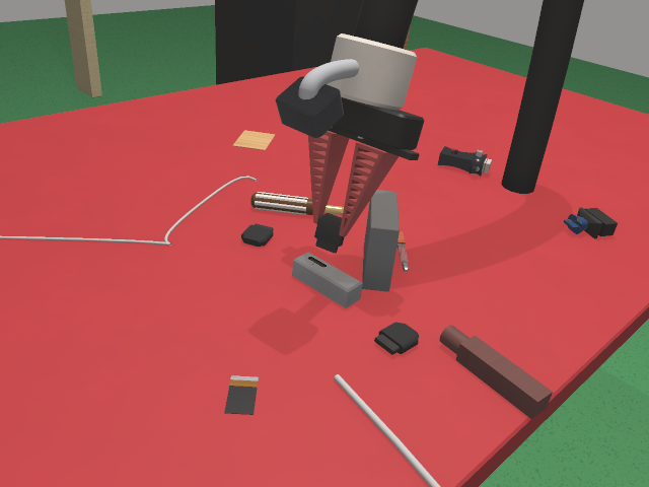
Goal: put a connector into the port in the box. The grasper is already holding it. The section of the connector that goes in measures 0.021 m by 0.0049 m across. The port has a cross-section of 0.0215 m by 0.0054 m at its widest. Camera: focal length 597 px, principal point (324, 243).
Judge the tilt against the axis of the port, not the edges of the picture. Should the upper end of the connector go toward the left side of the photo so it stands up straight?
Yes
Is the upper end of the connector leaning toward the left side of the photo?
No
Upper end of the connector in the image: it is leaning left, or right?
right
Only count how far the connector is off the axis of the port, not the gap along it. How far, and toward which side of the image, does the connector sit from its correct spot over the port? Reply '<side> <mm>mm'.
right 7mm
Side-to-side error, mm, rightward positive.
7 mm
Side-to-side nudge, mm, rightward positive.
-7 mm
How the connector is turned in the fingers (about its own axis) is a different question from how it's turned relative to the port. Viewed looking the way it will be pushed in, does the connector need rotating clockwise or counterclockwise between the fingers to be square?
clockwise
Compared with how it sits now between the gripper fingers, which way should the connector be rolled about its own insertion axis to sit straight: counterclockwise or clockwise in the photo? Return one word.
clockwise
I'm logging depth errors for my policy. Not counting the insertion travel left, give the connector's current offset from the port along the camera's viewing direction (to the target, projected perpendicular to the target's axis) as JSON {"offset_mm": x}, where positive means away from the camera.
{"offset_mm": 7}
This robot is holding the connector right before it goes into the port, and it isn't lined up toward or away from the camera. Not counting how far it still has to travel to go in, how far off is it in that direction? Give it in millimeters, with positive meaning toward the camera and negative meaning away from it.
-7 mm
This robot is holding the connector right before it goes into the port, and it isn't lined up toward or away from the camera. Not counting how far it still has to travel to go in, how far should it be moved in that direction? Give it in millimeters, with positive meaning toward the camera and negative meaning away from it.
+7 mm
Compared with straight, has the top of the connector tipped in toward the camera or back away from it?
It has tipped 14 degrees back away from the camera.
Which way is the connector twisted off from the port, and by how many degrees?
Counterclockwise, 15°
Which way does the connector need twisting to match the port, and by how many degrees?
Clockwise, 15°
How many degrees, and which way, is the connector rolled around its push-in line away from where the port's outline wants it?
15° counterclockwise.
